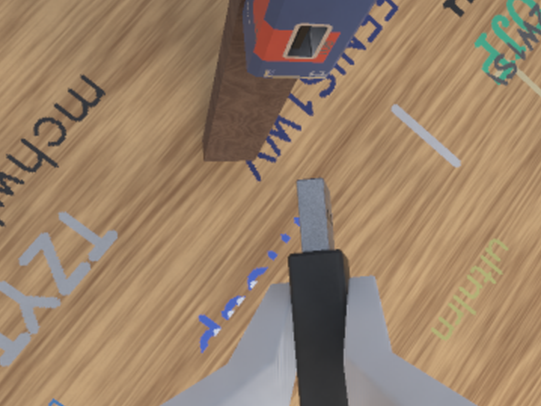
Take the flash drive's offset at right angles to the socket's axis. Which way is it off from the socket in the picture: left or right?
Left
